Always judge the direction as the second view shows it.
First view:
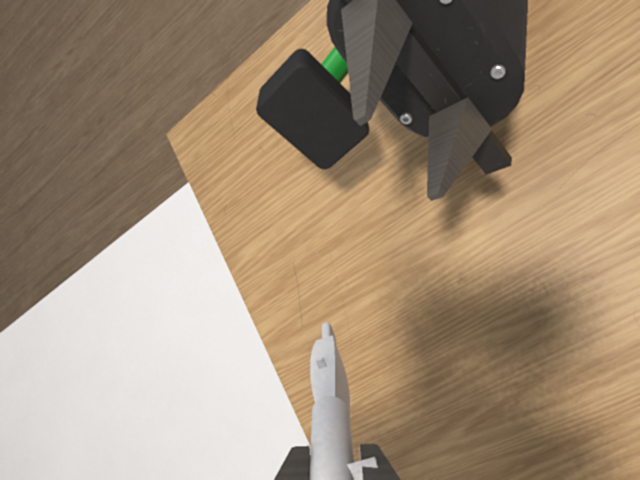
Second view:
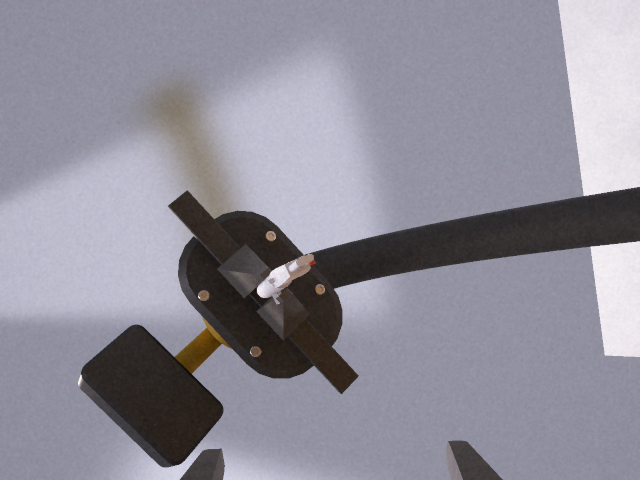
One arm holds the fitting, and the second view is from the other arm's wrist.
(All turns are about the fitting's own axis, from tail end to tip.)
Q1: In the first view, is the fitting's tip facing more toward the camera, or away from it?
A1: Away

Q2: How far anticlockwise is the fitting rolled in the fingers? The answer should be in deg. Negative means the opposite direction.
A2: -16.8

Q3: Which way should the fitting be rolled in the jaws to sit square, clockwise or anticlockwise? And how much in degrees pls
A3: Anticlockwise, 16.8°
